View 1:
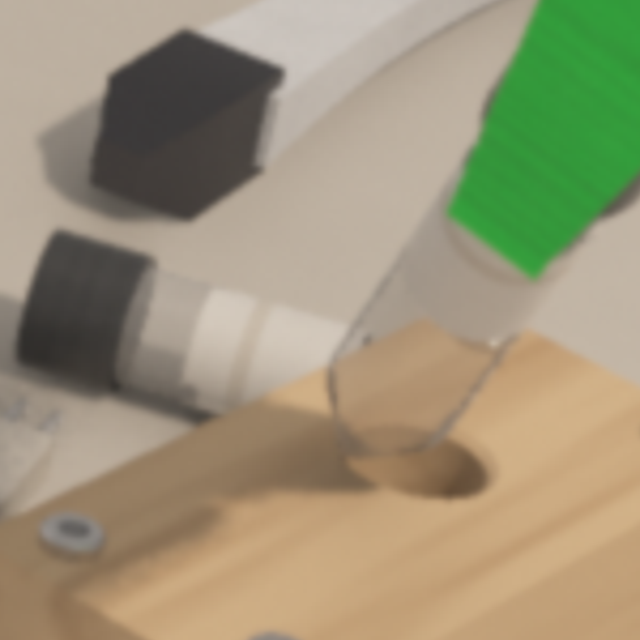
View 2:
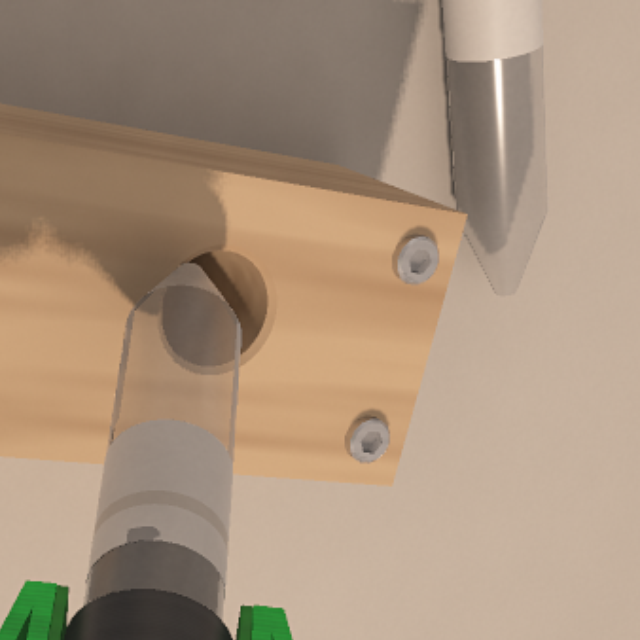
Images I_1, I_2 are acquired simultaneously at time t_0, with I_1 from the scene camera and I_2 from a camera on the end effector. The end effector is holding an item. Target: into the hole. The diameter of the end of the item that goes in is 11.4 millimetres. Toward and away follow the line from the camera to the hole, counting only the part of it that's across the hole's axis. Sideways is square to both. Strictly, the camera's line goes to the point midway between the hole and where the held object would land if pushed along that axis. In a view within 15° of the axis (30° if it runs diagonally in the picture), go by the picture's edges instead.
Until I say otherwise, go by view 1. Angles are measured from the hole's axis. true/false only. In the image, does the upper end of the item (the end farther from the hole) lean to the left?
false
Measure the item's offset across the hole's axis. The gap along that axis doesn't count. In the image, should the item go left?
No
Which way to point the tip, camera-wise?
Toward the camera.
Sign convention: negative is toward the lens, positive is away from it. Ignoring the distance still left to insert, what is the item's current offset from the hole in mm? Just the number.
-2.3
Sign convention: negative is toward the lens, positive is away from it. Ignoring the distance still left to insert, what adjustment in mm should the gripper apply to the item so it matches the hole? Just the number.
2.3
